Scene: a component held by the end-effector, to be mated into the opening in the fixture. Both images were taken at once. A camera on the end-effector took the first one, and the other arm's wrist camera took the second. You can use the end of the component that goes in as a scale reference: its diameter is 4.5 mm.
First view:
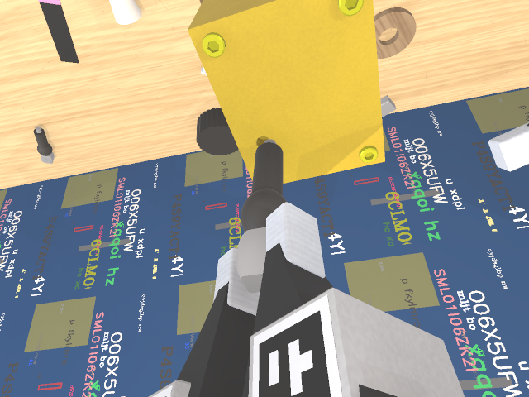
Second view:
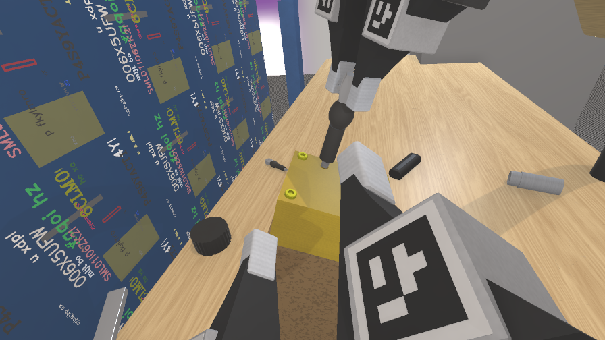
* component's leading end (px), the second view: (324, 166)
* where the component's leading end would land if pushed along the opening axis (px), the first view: (269, 141)
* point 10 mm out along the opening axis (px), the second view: (328, 152)
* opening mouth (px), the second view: (324, 166)
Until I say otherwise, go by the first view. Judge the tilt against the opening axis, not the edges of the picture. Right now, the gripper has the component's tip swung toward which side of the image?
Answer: Right
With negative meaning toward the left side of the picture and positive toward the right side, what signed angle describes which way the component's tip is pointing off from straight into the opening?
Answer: +1.6°
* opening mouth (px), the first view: (263, 142)
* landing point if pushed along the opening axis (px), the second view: (323, 168)
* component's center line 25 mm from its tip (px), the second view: (336, 128)
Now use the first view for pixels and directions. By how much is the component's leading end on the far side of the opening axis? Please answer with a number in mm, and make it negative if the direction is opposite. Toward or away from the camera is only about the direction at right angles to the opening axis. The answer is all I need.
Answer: -0.5
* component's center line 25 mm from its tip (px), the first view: (267, 195)
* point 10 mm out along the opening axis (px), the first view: (262, 160)
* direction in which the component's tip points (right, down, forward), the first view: [0.04, -0.69, 0.72]
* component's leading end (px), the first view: (269, 144)
